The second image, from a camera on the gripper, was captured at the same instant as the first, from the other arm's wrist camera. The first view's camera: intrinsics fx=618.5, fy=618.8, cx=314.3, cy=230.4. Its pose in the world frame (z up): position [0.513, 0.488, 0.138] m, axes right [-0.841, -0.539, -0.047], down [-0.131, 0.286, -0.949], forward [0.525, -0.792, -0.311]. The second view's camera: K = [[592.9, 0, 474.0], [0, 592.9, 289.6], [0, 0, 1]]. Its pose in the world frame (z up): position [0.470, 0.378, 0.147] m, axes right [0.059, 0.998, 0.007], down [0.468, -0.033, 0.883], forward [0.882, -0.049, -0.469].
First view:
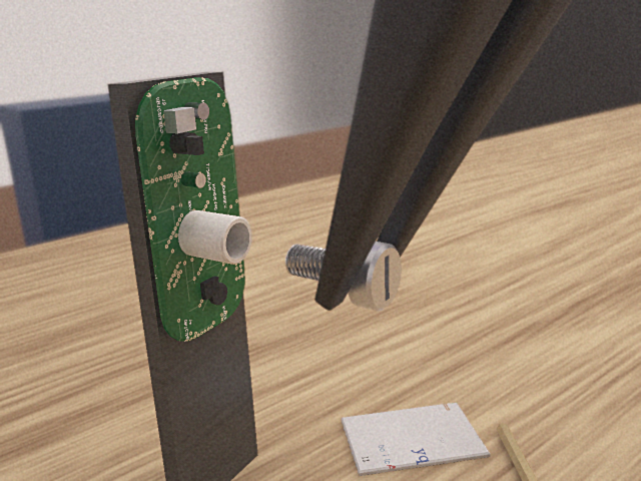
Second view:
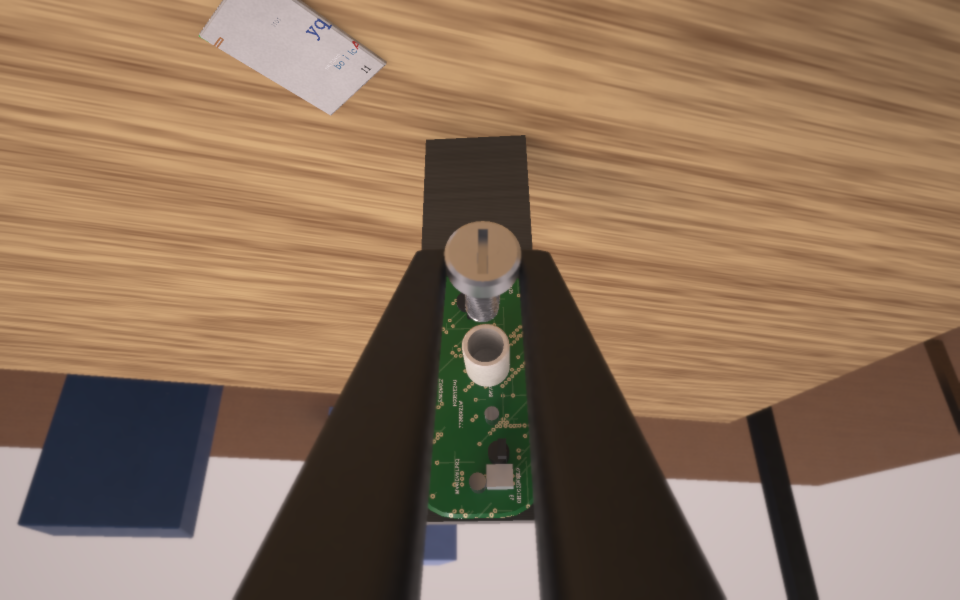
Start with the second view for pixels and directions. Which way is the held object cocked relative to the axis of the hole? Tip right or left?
Left
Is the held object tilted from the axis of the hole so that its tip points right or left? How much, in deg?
Left, 3 deg
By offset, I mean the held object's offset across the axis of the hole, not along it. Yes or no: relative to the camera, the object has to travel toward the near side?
Yes
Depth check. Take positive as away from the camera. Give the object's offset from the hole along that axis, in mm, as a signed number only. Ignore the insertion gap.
+2
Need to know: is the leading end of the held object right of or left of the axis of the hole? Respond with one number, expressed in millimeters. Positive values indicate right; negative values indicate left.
0
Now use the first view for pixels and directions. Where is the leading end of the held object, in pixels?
(294, 259)
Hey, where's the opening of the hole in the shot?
(238, 240)
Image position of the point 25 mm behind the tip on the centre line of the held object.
(383, 277)
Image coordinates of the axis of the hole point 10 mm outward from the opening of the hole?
(269, 246)
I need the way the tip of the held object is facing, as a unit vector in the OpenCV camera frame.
[-0.81, -0.13, 0.57]
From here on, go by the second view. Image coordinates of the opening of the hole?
(485, 345)
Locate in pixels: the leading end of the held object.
(482, 307)
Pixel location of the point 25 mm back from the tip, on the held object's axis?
(482, 253)
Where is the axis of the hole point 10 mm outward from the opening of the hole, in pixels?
(483, 329)
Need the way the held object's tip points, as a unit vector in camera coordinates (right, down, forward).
[0.01, 0.46, 0.89]
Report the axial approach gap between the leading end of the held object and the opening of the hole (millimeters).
18 mm
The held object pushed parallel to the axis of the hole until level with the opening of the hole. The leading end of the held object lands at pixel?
(485, 337)
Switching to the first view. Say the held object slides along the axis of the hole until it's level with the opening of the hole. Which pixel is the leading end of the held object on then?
(238, 248)
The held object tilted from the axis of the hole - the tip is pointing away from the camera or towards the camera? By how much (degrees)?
Away, 3 deg
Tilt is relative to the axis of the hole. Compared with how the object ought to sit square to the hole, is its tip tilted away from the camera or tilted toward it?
Away from the camera
